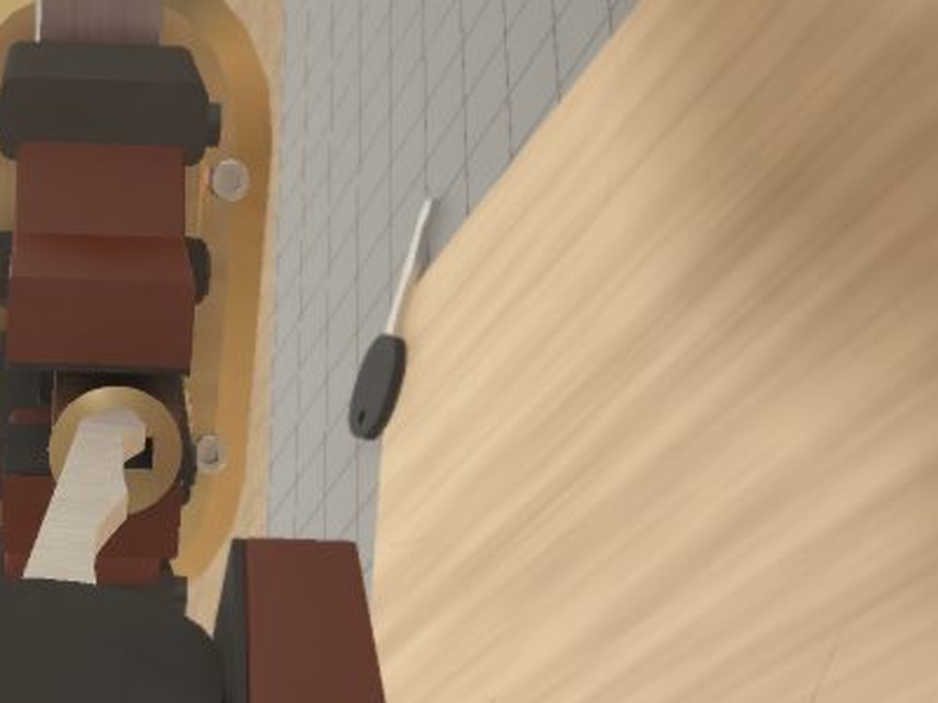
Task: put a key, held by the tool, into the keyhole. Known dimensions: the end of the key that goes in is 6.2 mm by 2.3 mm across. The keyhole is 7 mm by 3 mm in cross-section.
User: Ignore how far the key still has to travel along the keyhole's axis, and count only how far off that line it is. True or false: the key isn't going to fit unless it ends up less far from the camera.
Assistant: False
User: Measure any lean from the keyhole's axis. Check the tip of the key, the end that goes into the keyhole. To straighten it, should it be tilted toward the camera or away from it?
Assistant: Away from it
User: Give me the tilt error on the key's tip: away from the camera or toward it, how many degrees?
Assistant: Toward the camera, 6.1°
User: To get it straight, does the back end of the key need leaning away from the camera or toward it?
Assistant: Toward the camera
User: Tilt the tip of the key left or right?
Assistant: Left
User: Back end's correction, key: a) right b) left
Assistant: a
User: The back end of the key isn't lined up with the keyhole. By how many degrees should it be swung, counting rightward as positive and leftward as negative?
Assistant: +9.5°
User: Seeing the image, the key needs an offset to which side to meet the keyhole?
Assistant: The left
